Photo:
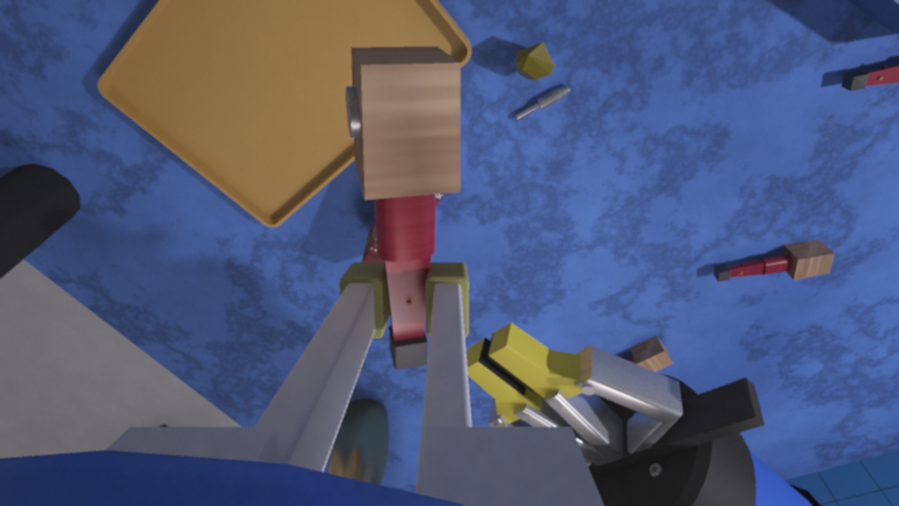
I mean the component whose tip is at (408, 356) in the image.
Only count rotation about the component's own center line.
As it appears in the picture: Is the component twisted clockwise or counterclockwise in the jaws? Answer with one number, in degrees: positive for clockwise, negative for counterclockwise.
-15
